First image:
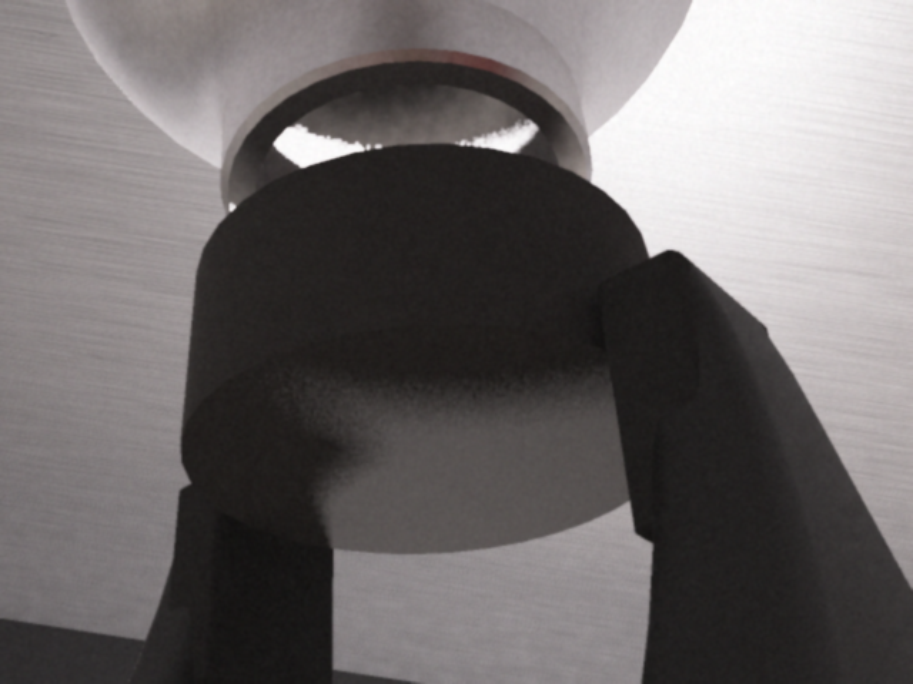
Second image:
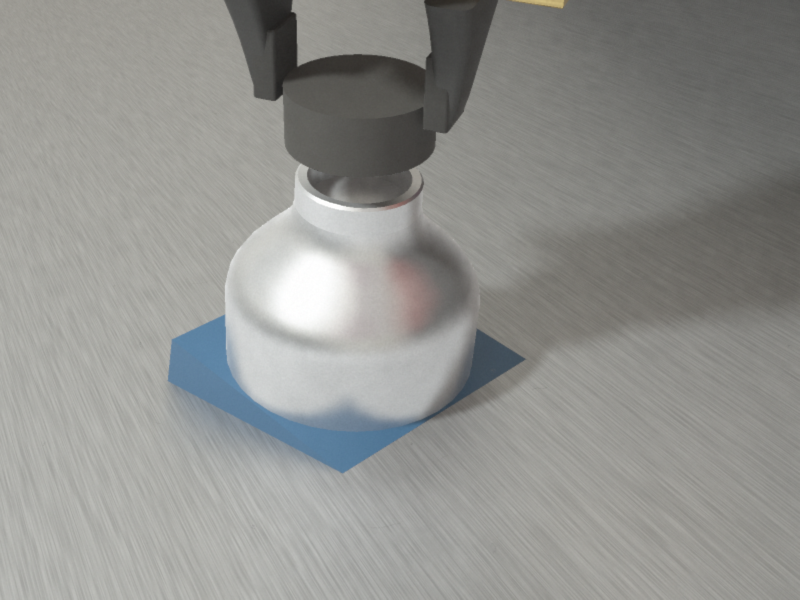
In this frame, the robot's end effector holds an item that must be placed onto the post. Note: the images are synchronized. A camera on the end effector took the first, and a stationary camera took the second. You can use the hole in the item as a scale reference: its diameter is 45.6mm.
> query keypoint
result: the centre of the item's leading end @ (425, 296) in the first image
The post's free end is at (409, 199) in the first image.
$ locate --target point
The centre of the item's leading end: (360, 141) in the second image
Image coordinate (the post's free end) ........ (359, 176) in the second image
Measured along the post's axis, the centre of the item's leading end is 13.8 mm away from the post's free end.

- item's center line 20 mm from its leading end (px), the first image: (432, 456)
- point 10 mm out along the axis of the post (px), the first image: (415, 265)
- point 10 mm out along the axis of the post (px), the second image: (361, 150)
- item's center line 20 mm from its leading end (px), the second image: (360, 86)
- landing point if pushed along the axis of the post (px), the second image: (358, 177)
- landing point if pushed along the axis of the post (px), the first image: (416, 205)
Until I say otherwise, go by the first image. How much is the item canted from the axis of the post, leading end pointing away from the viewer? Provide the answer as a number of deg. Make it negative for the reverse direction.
-1
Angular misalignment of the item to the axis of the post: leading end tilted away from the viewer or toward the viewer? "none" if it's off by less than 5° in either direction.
none
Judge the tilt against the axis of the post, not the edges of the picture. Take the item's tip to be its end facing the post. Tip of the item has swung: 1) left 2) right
2
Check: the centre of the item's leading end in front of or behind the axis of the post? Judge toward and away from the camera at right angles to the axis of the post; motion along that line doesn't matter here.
behind
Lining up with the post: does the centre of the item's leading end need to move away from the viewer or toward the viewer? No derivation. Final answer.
toward
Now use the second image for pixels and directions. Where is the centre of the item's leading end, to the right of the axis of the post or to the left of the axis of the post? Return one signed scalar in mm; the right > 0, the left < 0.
-0.5
